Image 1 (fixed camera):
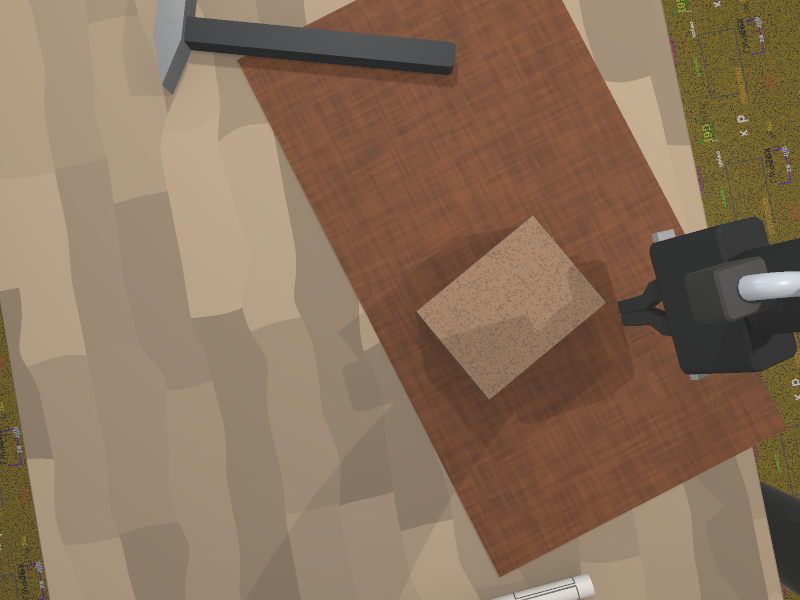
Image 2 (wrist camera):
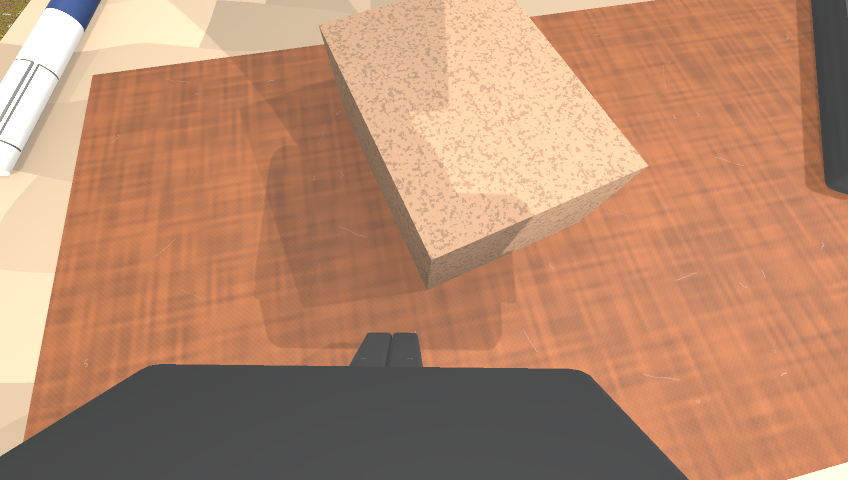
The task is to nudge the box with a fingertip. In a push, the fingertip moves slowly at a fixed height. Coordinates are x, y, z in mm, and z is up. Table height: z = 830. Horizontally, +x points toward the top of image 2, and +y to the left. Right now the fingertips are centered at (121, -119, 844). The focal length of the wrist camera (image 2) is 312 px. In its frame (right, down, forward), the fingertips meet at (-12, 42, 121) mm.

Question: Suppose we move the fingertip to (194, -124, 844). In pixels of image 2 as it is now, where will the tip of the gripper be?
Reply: (408, 183)

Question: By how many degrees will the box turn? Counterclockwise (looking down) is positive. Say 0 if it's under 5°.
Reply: 0

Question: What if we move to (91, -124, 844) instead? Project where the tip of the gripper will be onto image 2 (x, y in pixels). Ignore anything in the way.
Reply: (401, 438)

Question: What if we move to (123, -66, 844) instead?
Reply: (254, 343)
